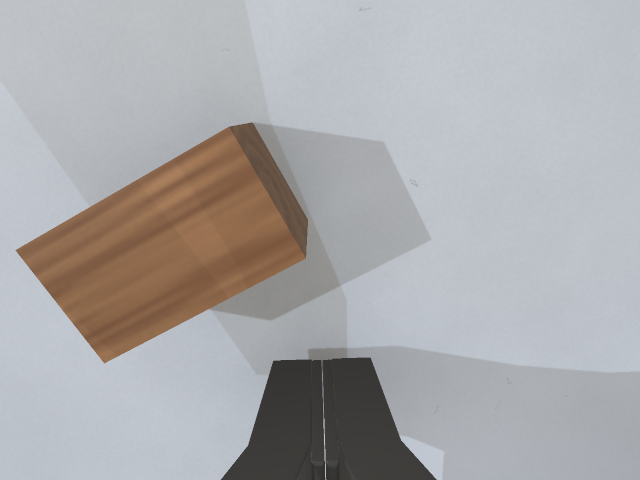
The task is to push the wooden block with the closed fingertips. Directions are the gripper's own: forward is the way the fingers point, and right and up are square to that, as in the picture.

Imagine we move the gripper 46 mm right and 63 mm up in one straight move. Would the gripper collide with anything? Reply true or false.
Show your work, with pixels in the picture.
Path of the gripper's tip: (323, 396) to (546, 113)
Height above the table: 8 mm to 8 mm
Nothing is in the way.
Answer: false

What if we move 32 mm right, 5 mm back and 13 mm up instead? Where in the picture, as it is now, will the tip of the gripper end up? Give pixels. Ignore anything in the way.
(468, 355)

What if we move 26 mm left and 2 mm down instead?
(216, 408)

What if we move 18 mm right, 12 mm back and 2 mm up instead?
(407, 423)

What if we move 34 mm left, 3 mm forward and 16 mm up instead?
(176, 332)
